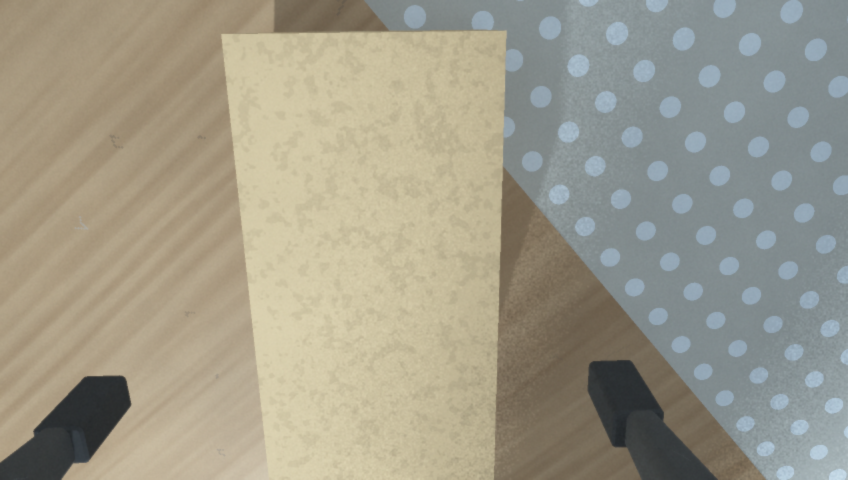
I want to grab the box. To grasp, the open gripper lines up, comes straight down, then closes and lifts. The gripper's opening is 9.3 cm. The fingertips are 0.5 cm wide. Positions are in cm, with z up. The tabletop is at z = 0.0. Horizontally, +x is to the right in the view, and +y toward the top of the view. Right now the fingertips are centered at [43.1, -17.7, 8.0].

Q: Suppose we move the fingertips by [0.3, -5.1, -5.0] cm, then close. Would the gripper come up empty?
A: Yes.
